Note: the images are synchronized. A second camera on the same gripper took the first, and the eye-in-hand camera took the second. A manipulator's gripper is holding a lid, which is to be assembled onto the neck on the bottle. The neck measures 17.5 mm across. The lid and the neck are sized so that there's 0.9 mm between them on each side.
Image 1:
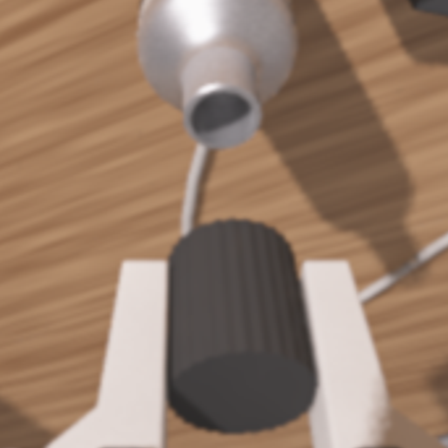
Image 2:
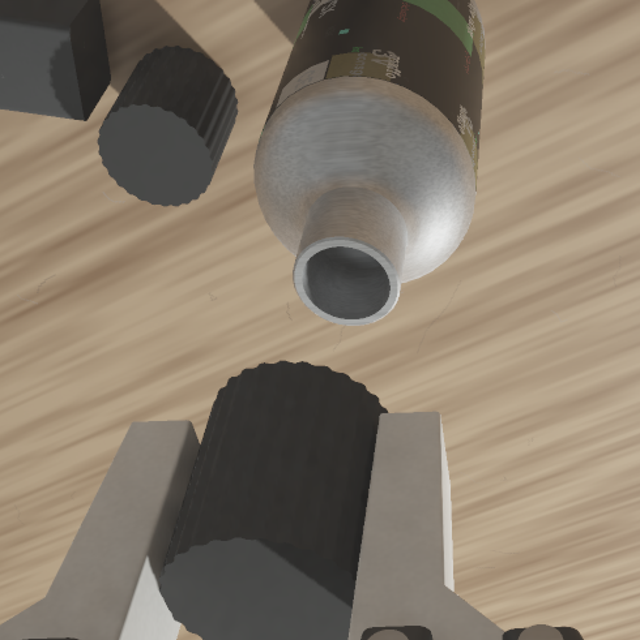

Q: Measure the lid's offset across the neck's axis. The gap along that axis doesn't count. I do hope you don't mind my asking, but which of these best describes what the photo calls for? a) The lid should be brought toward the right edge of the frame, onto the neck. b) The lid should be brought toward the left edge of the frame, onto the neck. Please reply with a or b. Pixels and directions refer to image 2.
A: a
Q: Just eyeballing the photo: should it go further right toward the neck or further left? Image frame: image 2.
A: It should go further right.
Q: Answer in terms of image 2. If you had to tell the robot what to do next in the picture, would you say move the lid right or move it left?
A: I'd say move it right.
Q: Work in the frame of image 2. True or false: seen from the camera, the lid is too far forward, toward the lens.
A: True
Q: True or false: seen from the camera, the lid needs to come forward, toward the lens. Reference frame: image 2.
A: False
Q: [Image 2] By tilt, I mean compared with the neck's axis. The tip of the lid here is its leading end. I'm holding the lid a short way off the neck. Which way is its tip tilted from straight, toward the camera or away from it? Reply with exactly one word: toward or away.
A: toward
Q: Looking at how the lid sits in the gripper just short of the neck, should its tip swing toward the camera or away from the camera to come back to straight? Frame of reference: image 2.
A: Its tip should swing 2° away from the camera.
